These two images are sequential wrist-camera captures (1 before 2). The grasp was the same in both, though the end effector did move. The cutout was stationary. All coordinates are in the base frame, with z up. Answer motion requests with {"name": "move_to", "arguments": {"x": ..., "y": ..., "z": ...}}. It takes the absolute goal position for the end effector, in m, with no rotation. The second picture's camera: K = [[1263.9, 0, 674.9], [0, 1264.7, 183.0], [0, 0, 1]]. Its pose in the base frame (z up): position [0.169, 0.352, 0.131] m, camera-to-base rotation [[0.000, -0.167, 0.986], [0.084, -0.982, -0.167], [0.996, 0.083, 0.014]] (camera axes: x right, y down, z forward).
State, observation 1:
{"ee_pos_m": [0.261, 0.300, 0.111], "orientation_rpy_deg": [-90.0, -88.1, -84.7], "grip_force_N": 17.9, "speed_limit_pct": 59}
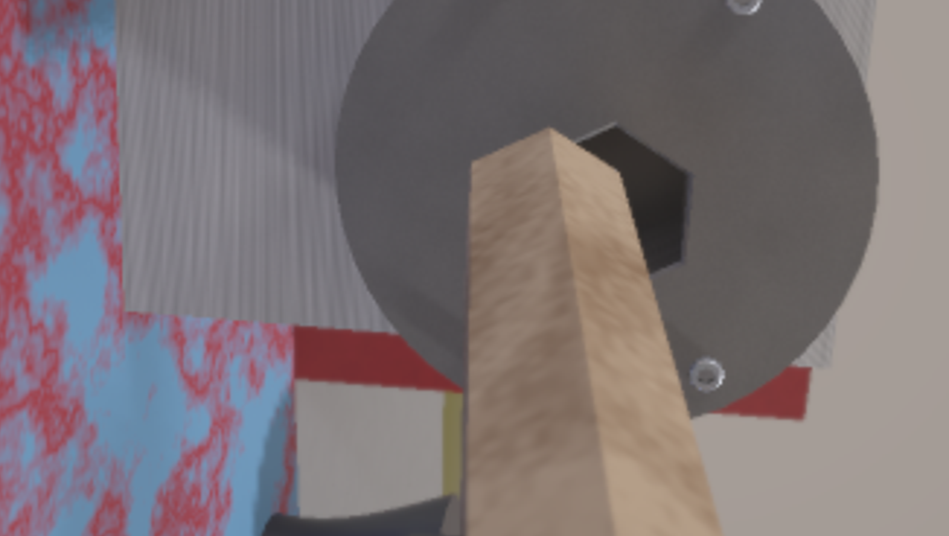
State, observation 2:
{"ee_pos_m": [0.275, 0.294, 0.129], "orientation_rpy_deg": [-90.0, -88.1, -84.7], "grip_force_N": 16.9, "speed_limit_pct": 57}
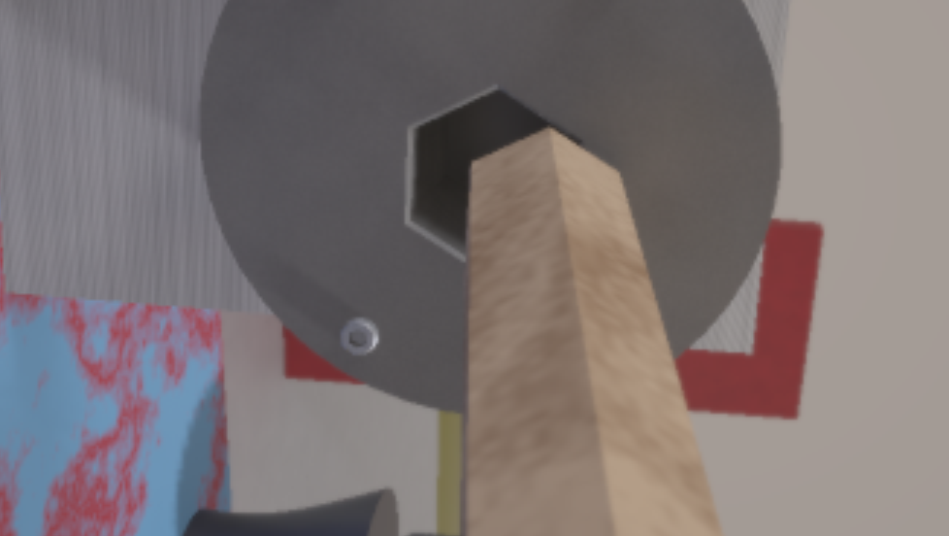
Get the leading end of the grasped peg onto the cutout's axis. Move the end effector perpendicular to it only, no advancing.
{"name": "move_to", "arguments": {"x": 0.275, "y": 0.295, "z": 0.120}}

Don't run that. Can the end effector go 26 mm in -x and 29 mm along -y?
{"name": "move_to", "arguments": {"x": 0.249, "y": 0.265, "z": 0.129}}
